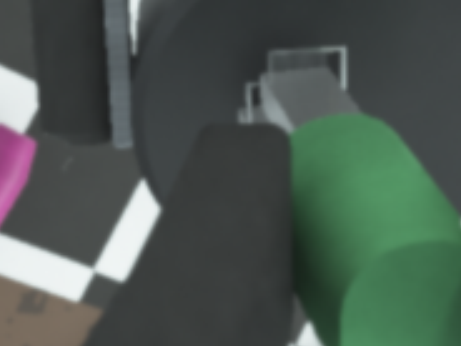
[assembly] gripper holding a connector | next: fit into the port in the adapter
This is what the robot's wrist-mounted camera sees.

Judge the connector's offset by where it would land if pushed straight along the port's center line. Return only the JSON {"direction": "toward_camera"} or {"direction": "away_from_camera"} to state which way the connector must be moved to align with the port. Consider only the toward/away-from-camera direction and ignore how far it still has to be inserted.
{"direction": "away_from_camera"}
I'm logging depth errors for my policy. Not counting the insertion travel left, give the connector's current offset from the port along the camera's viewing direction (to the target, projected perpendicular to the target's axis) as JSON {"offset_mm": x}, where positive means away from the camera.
{"offset_mm": -0.7}
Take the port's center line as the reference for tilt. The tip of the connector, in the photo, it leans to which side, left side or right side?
left
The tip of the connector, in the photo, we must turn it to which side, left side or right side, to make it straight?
right
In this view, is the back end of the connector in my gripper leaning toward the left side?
No
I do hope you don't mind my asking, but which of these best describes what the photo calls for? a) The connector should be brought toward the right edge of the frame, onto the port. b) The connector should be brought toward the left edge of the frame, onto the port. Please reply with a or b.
a
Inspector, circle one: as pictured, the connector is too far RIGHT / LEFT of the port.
Left
